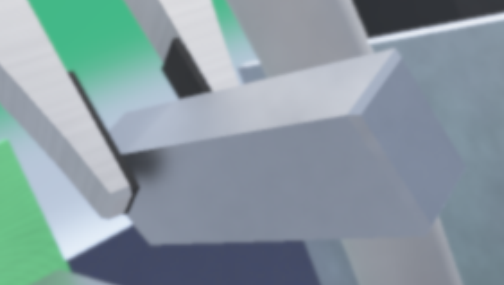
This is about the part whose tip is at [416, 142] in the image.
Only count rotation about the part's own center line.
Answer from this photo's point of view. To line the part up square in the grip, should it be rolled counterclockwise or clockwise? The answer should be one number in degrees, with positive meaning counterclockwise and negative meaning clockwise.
-22

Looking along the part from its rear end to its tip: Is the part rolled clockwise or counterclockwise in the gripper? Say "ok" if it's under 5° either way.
clockwise
